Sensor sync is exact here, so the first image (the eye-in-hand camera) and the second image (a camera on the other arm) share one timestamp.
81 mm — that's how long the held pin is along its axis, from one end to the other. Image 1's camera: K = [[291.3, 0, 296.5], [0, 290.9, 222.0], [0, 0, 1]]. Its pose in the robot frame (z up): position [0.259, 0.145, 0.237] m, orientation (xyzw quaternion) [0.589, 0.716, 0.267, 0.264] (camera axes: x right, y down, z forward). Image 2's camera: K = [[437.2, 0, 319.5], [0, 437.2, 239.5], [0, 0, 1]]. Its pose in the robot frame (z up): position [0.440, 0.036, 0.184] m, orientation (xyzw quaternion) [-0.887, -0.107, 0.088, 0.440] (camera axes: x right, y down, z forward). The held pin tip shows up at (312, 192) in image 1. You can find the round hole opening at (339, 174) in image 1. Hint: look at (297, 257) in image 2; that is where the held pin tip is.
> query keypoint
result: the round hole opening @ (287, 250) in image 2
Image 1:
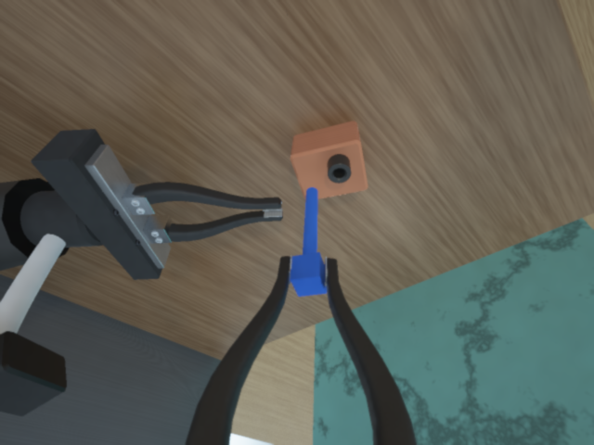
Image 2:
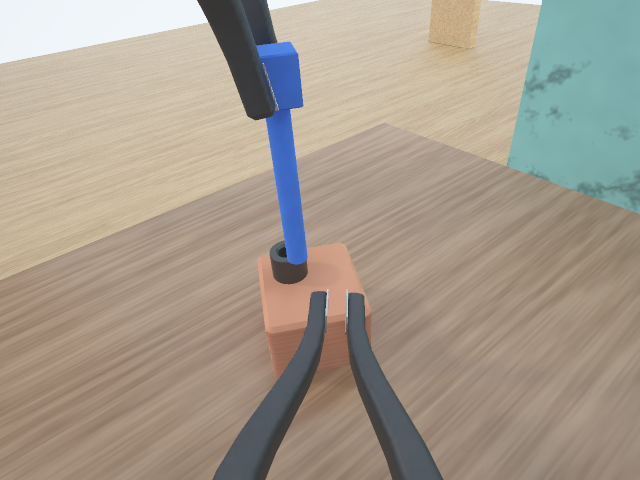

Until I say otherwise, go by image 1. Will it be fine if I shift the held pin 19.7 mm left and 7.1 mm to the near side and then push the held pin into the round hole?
Not yet. That move goes the wrong way. Move the held pin 19.7 mm right and 7.1 mm to the near side. Then push it straight in.

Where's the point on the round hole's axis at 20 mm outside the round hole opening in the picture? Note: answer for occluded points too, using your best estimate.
(340, 191)

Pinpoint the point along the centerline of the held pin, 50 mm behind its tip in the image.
(310, 243)

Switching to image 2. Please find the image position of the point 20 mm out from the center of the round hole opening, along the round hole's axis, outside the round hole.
(282, 214)

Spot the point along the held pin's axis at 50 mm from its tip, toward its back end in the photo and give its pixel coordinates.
(282, 145)

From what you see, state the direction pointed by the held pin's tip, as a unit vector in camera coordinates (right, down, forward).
[0.08, 0.80, 0.59]

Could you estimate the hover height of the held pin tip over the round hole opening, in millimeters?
11.2 mm

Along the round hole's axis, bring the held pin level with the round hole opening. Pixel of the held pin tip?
(300, 278)

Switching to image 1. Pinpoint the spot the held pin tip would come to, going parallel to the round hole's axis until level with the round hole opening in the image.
(312, 182)
